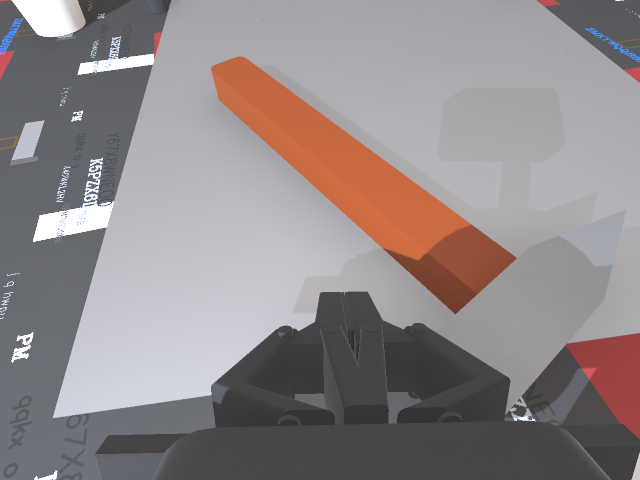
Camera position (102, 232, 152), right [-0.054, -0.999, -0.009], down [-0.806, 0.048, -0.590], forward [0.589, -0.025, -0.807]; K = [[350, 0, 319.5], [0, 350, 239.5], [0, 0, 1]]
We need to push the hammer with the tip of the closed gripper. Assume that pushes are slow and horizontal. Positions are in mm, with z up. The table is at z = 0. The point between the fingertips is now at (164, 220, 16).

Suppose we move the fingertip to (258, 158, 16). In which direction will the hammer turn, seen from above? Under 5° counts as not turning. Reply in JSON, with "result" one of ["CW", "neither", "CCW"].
{"result": "CW"}

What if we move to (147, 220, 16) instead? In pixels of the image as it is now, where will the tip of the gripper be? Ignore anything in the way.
(348, 353)
